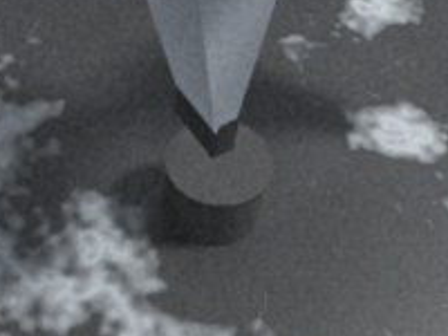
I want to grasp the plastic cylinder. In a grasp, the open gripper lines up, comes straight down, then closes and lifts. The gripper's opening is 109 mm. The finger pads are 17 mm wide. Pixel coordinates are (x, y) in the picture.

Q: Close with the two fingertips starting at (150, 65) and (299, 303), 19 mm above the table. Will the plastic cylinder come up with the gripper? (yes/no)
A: yes
